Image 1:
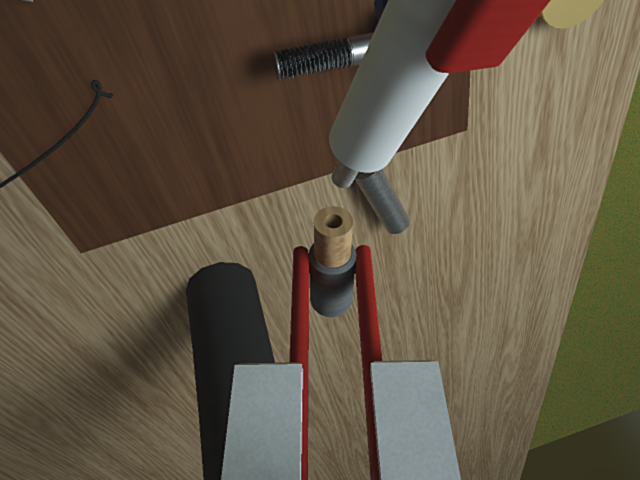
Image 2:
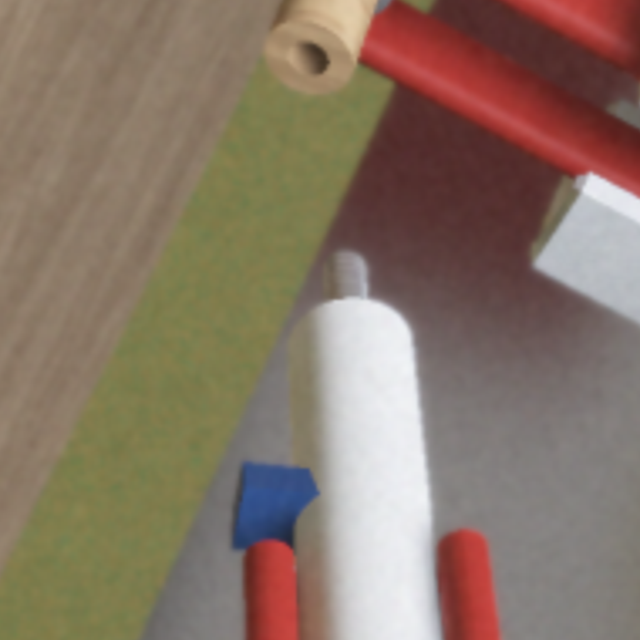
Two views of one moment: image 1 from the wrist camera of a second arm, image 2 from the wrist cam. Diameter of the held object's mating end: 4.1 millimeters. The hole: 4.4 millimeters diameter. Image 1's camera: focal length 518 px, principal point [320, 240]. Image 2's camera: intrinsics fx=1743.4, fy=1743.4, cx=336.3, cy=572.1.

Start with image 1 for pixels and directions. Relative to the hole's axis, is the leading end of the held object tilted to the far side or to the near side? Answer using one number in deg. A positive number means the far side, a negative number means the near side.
12
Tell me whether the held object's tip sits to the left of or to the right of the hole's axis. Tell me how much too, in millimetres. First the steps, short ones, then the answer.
Leading end at [341, 179], hole at [333, 221]
Gap along the axis ≈ 24.9 mm
Pushed straight in, it lands at [338, 255]
Its miss has a component of 6.0 px right
Scale that way ≈ 4.28 px/mm
Offset = 6.0 / 4.28 = 1.4 mm
Final answer: right, 1.4 mm
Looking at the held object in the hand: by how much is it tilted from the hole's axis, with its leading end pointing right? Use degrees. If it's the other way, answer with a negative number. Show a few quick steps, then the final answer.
Leading end at [341, 179]
30 mm back along its center line: [402, 68]
If it were straight, that would be at [347, 33]
The difference has a component of 54.9 px right
At about 7.13 px/mm, that's 54.9 / 7.13 = 7.7 mm
Its tail end leans asin(7.7 / 30) = 15° that way, so its leading end points left
Final answer: -15
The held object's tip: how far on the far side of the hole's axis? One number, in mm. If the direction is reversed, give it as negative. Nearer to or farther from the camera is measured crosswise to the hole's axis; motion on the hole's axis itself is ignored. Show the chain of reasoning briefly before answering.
Image 1: leading end at [341, 179], hole at [333, 221]
Image 2: leading end at [343, 266], hole at [308, 58]
Let g be the gap along the axis, d the offset away from image 1's camera, and s the offset to the right in image 1
s ≈ 1.4 mm
In image 1 it looks 8.0 mm out along the axis: 0.63 g + 0.78 d - 0.01 s = 8.0
In image 2 it looks 10.0 mm across the axis (right is positive): -1.0 d + 0.09 s = 10.0
Solving: g = 24.9 mm, d = -9.9 mm
Final answer: -9.9
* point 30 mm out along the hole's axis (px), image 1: [336, 123]
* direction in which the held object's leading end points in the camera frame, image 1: [-0.24, 0.41, 0.88]
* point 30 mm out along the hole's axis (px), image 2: [230, 270]
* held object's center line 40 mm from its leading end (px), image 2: [366, 575]
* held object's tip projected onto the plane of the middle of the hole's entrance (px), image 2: [400, 91]
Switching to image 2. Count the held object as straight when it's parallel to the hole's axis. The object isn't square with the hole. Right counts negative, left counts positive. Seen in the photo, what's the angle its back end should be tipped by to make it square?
13°
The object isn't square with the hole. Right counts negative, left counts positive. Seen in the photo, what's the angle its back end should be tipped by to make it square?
13°
